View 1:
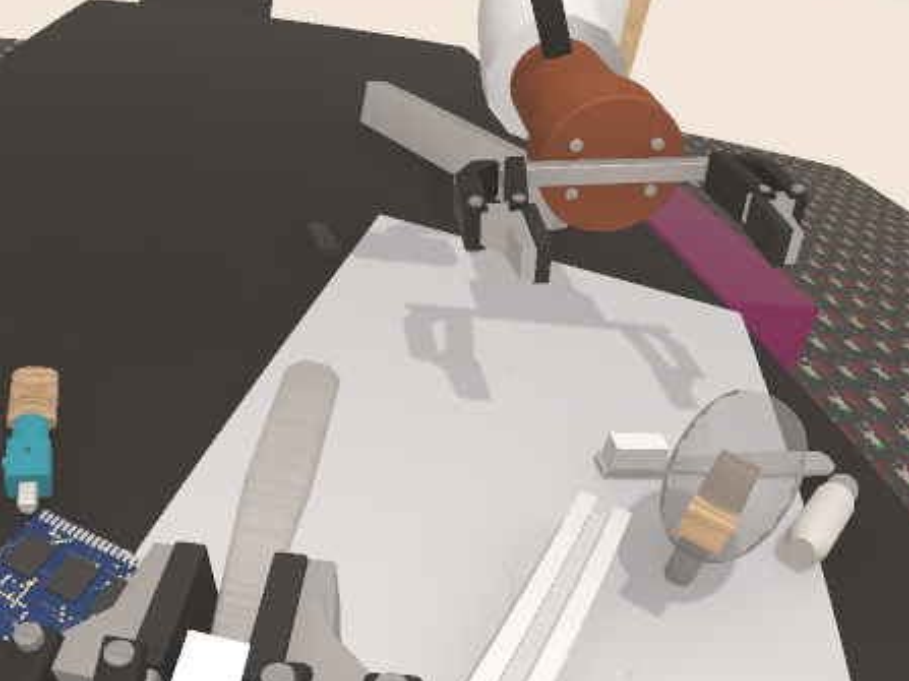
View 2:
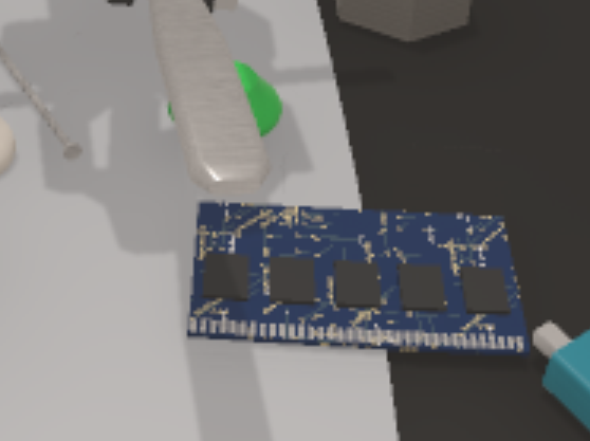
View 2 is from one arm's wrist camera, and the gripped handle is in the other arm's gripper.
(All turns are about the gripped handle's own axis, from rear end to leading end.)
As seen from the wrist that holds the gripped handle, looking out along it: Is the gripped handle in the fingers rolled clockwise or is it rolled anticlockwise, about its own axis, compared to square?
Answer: clockwise
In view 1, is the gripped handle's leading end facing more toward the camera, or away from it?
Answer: away
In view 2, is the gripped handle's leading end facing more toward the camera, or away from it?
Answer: toward
